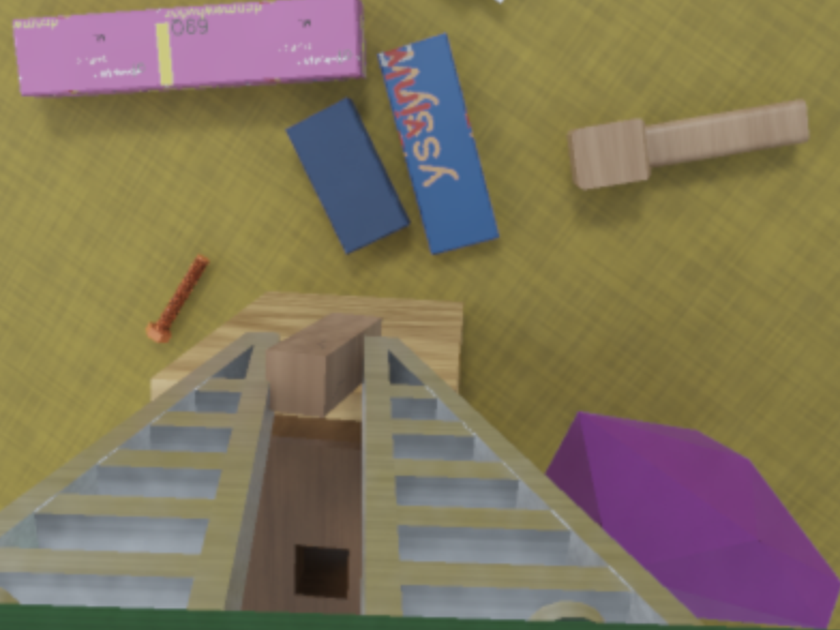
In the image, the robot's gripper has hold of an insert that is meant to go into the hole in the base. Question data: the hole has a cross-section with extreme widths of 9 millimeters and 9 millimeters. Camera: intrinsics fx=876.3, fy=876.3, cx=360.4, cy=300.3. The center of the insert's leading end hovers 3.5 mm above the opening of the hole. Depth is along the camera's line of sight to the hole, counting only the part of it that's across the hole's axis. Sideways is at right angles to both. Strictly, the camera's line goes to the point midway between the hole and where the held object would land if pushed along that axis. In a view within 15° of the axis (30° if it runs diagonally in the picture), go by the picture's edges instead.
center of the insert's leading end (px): (356, 340)
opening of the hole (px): (321, 572)
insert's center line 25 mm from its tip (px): (297, 381)
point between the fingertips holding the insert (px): (321, 359)
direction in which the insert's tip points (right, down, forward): [0.29, -0.17, 0.94]
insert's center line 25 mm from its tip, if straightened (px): (328, 386)
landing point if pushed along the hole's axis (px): (359, 334)
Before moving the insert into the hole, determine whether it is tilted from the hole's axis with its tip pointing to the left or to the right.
right
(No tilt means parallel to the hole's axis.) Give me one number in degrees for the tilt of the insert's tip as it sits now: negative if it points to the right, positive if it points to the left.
-9°
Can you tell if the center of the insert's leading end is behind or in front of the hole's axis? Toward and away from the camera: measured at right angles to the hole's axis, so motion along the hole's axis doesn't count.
in front
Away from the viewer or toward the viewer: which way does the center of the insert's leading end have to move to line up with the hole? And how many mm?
away, 40.1 mm
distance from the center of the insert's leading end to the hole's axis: 41.2 mm
